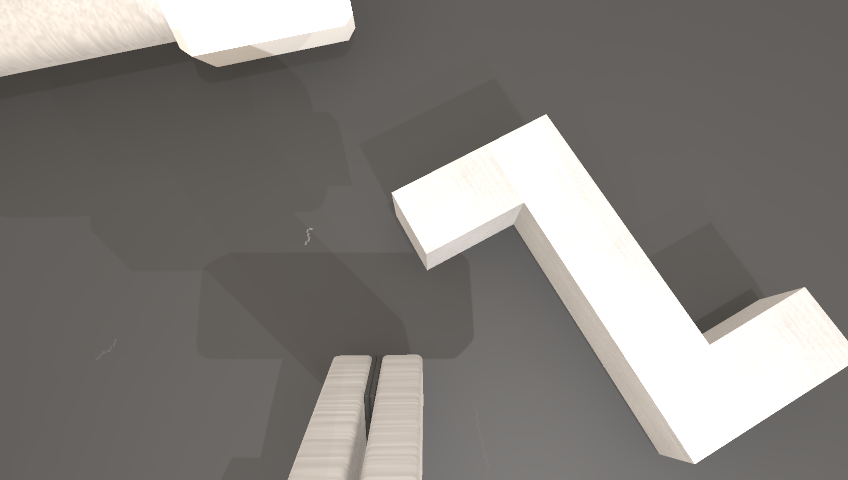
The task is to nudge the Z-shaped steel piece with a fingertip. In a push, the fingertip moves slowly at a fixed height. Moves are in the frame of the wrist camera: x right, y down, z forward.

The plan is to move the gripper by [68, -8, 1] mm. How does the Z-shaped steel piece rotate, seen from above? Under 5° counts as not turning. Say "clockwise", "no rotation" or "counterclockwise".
counterclockwise
